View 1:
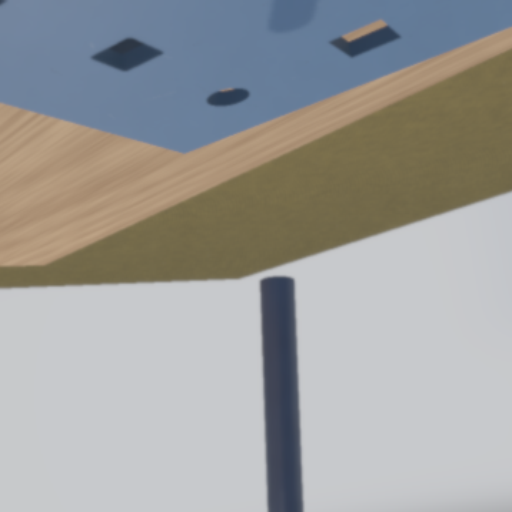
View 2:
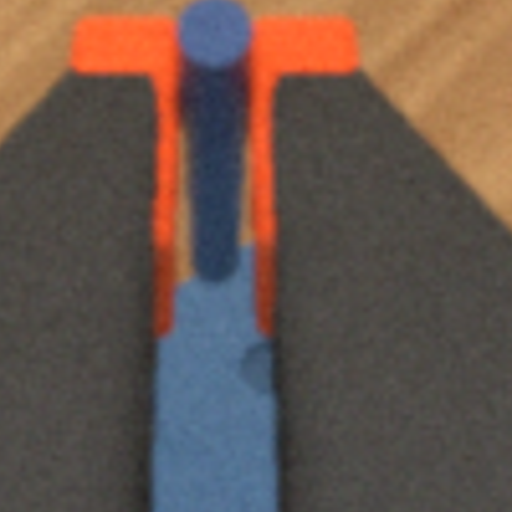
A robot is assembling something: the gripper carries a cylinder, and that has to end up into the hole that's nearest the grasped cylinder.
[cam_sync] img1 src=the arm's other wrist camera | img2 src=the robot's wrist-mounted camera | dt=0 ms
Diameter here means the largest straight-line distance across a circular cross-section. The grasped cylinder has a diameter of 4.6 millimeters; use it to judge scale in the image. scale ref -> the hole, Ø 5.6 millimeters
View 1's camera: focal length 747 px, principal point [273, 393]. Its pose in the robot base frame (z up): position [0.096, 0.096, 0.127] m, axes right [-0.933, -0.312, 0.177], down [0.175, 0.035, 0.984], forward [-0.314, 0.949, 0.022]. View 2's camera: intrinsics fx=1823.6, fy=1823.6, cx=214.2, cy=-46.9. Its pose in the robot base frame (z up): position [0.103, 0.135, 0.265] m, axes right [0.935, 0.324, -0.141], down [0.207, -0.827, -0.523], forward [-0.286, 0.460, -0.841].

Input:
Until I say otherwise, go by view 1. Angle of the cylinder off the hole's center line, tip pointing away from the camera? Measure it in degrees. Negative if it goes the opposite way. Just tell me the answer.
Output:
8
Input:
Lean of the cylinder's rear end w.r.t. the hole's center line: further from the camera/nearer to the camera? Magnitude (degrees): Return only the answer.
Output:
nearer, 8°
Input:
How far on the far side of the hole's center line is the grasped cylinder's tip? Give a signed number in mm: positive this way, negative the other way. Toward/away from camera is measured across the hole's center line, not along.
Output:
2
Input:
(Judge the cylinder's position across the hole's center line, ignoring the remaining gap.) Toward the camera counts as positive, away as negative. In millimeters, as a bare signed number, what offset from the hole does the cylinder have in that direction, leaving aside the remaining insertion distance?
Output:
-2
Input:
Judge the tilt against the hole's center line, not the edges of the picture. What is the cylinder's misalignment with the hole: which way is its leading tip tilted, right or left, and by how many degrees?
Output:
Right, 8 degrees
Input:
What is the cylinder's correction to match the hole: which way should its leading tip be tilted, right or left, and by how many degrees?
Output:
Left, 8 degrees
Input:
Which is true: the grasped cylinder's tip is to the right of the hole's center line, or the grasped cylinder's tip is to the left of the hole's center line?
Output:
right
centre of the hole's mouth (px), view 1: [228, 97]
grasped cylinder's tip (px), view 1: [277, 280]
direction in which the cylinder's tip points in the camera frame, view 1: [-0.03, -0.99, 0.12]
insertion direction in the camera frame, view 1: [-0.18, -0.98, -0.02]
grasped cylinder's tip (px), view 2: [214, 258]
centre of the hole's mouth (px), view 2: [268, 367]
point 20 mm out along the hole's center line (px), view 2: [242, 293]
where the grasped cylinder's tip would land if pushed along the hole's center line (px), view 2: [248, 349]
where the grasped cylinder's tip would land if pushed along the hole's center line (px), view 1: [244, 100]
